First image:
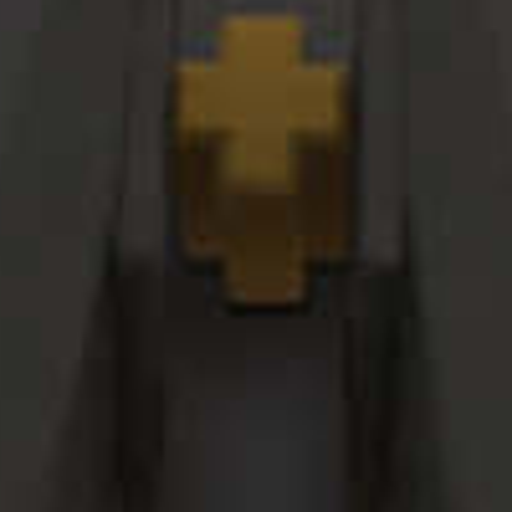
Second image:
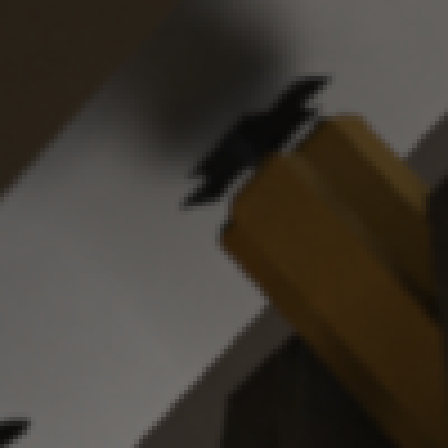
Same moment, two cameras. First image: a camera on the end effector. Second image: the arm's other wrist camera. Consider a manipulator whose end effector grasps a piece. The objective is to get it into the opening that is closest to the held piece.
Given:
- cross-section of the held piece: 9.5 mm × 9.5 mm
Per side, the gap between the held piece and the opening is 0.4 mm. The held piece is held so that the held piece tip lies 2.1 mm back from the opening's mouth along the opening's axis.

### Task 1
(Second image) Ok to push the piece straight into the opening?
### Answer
Yes. It's lined up and straight, so guide it straight in.
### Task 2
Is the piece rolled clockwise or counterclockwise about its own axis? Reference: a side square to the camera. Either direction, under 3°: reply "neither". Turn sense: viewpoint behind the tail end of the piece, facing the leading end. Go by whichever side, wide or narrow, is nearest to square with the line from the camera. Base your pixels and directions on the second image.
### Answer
Counterclockwise
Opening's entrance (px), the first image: [268, 235]
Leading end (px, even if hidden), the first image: [268, 227]
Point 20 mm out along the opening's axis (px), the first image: [268, 162]
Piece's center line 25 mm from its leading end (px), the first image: [260, 121]
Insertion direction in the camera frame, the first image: [-0.06, 0.23, 0.97]
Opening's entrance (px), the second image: [256, 141]
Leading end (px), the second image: [280, 169]
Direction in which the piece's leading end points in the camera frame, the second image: [-0.69, -0.67, 0.28]
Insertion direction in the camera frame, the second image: [-0.67, -0.68, 0.30]
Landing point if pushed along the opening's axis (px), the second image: [256, 141]
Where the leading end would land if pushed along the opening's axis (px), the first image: [268, 234]
